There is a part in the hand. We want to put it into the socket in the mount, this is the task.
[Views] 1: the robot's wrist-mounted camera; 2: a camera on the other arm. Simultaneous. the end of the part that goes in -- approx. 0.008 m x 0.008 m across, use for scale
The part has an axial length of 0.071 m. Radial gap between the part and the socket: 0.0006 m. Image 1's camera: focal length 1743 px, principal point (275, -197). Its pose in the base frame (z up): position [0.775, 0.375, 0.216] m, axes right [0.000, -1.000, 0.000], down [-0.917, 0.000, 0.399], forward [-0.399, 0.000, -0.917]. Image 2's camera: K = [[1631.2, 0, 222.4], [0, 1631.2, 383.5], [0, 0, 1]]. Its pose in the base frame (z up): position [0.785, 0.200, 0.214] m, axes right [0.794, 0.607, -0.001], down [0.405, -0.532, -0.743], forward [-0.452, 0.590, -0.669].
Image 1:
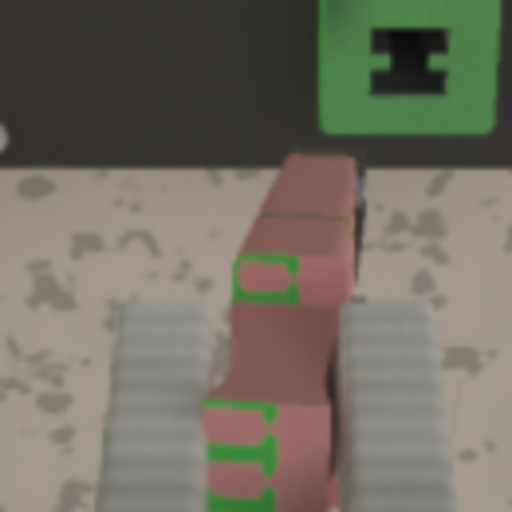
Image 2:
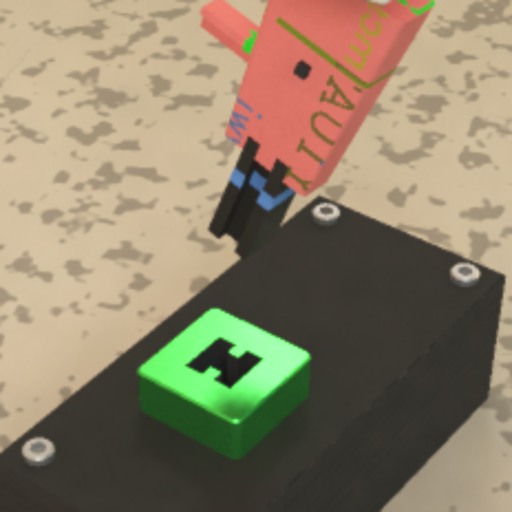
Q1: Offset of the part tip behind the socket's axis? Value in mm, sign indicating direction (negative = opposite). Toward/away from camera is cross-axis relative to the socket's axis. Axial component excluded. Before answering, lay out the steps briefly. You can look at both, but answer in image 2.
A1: Image 2: leading end at (240, 235), socket at (224, 362)
Image 1: leading end at (330, 182), socket at (409, 62)
Let g be the gap along the axis, d the offset away from image 2's camera, and s the offset to the right in image 2
s ≈ 2.4 mm
In image 2 it looks 20.3 mm out along the axis: 0.75 g + 0.66 d = 20.3
In image 1 it looks -10.4 mm across the axis (right is positive): -0.88 d - 0.48 s = -10.4
Solving: g = 17.8 mm, d = 10.5 mm
Answer: +10.5
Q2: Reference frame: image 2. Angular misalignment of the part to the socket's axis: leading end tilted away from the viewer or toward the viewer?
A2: away
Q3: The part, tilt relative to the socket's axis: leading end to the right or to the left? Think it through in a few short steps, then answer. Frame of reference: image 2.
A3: Leading end at (240, 235)
30 mm back along its center line: (304, 95)
If it were straight, that would be at (241, 73)
The difference has a component of 62.8 px to the right
At about 6.77 px/mm, that's 62.8 / 6.77 = 9.3 mm
Its rear end leans asin(9.3 / 30) = 18° that way, so its leading end points to the left
Answer: left
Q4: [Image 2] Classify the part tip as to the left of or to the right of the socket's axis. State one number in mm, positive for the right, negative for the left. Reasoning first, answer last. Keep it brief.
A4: Leading end at (240, 235), socket at (224, 362)
Gap along the axis ≈ 17.7 mm
Pushed straight in, it lands at (239, 320)
Its miss has a component of 14.7 px to the right
Scale that way ≈ 6.05 px/mm
Offset = 14.7 / 6.05 = 2.4 mm
Answer: +2.4
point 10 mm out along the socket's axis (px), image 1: (415, 109)
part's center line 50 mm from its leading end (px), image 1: (291, 367)
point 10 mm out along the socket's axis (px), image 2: (224, 314)
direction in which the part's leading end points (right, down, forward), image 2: [-0.31, 0.62, 0.72]
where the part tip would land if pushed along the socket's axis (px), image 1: (325, 93)
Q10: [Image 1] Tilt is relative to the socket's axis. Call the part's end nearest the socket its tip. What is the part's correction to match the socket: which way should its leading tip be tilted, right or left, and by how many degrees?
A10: Left, 4 degrees
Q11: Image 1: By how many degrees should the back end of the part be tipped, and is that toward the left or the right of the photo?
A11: 4°, toward the right.
